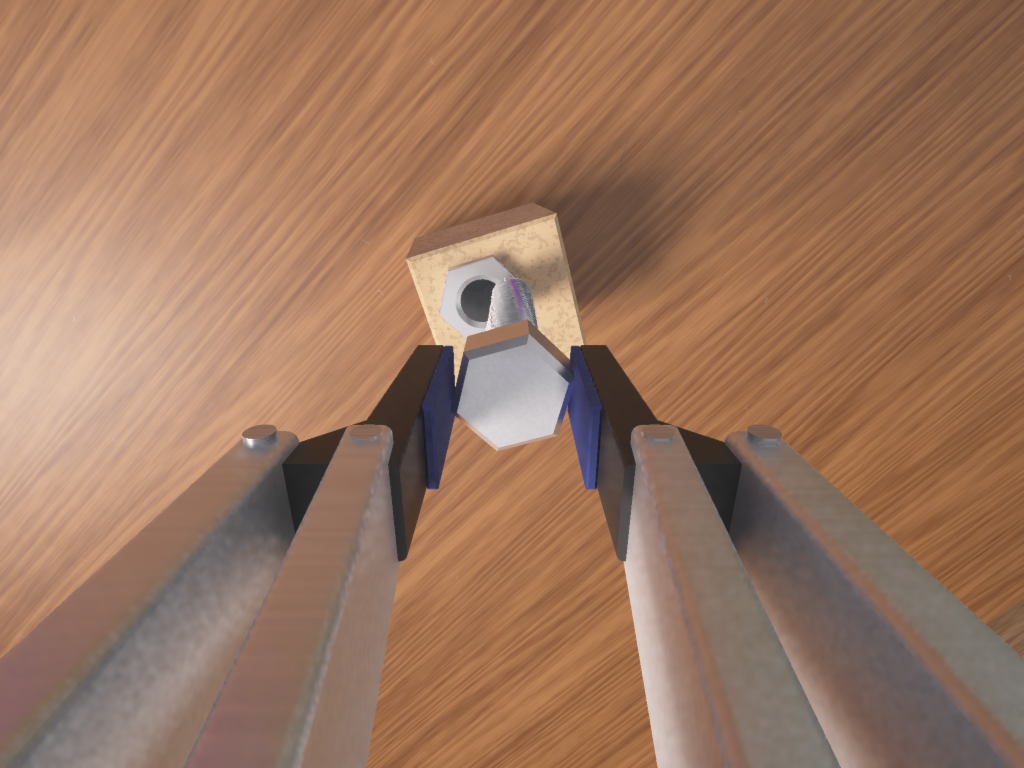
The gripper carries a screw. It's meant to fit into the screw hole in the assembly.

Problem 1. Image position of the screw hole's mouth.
(482, 302)
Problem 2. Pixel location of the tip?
(512, 297)
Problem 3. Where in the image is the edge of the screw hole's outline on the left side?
(460, 302)
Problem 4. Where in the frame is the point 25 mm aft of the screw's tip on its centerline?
(512, 313)
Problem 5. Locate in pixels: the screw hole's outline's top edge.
(482, 280)
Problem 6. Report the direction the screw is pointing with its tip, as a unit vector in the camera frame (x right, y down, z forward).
[0.00, -0.38, 0.93]
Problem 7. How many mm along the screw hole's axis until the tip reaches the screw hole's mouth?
Hard to tell from nearly end-on: roughly 0 to 12 mm. A look from the side would help.
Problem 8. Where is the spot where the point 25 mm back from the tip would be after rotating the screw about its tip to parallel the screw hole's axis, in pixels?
(520, 314)
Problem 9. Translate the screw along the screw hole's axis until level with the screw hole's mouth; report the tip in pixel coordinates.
(511, 295)
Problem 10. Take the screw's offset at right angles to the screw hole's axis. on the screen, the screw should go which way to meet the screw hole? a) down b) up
a
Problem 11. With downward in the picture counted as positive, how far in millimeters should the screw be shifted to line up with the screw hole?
+2.4 mm
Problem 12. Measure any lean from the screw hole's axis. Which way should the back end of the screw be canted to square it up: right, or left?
It should be canted right.
